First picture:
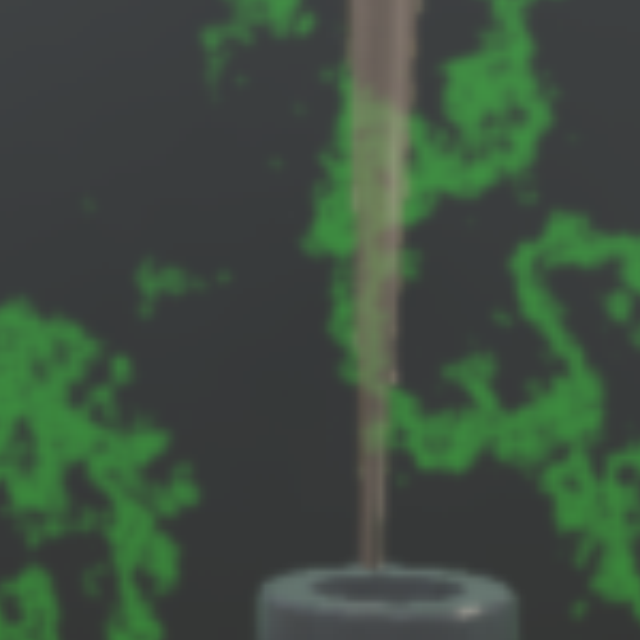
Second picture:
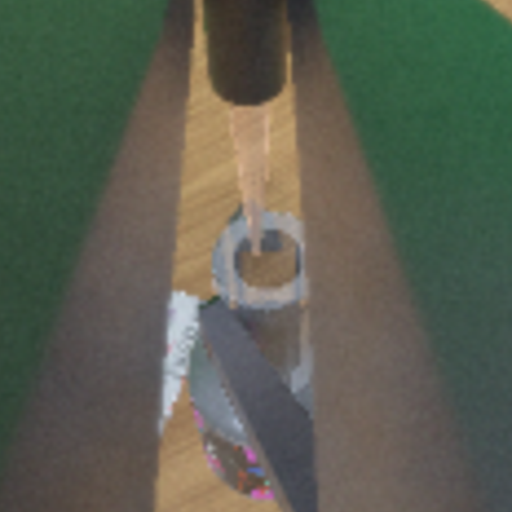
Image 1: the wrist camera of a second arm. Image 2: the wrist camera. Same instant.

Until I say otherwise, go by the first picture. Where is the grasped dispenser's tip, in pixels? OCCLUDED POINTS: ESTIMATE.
(370, 567)
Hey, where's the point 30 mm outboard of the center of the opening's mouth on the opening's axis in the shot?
(396, 168)
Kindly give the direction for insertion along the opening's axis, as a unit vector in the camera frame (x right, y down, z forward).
[-0.02, 1.00, 0.05]
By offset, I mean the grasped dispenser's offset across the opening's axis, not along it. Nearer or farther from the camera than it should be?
farther
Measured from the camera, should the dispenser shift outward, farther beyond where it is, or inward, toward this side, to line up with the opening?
Inward
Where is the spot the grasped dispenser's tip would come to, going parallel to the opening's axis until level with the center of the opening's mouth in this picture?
(370, 584)
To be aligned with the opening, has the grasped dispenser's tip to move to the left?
No
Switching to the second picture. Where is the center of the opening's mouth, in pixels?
(267, 258)
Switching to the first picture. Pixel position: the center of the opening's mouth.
(387, 588)
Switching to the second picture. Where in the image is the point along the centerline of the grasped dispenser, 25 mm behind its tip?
(253, 184)
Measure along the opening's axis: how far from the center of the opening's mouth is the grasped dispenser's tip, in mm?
1.2 mm
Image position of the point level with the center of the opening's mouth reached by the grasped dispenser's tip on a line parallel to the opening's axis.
(256, 256)
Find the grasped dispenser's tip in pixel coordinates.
(256, 253)
